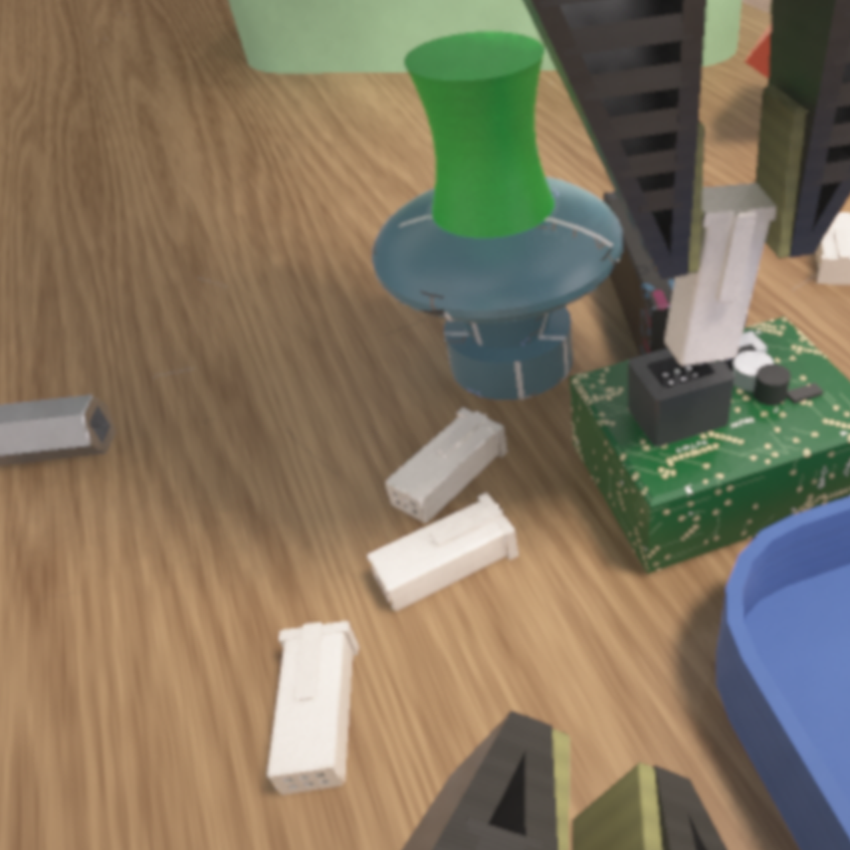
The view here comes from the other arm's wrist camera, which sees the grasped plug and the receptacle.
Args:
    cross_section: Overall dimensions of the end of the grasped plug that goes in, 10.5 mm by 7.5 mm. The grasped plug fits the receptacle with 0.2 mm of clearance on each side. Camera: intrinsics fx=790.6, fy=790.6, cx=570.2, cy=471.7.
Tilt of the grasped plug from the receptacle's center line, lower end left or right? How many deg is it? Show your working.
Lower end at [700, 349]
20 mm back along its center line: [722, 240]
If it were straight, that would be at [709, 242]
The difference has a component of 13.1 px right
At about 6.67 px/mm, that's 13.1 / 6.67 = 2.0 mm
Its back end leans asin(2.0 / 20) = 6° that way, so its lower end points left
=> Left, 6 degrees
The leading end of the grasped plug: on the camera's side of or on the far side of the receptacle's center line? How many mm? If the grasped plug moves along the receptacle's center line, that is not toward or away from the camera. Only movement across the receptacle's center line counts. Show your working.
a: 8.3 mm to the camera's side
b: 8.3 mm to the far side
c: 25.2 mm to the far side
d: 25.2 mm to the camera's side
Lower end at [700, 349], receptacle at [680, 368]
Gap along the axis ≈ 10.8 mm
Pushed straight in, it lands at [695, 398]
Its miss has a component of 28.7 px towards the camera
Scale that way ≈ 3.47 px/mm
Offset = 28.7 / 3.47 = 8.3 mm
=> a
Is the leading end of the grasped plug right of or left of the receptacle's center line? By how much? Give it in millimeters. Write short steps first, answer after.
Lower end at [700, 349], receptacle at [680, 368]
Gap along the axis ≈ 10.8 mm
Pushed straight in, it lands at [695, 398]
Its miss has a component of 17.4 px right
Scale that way ≈ 5.51 px/mm
Offset = 17.4 / 5.51 = 3.2 mm
=> Right, 3.2 mm
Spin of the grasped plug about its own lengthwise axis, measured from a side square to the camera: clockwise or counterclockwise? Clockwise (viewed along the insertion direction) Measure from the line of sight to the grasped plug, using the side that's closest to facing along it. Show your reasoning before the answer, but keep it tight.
Across its lower end, its midline runs from [671, 353] to [727, 345]
Square to the camera, that would run from [669, 344] to [731, 355]
So it's rolled about 31° counterclockwise
=> Counterclockwise
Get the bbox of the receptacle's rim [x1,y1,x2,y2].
[645, 349, 716, 388]
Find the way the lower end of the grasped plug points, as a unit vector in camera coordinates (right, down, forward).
[-0.06, 0.72, 0.69]
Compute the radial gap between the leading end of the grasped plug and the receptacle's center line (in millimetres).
8.9 mm
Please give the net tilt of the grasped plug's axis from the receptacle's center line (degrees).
6 degrees
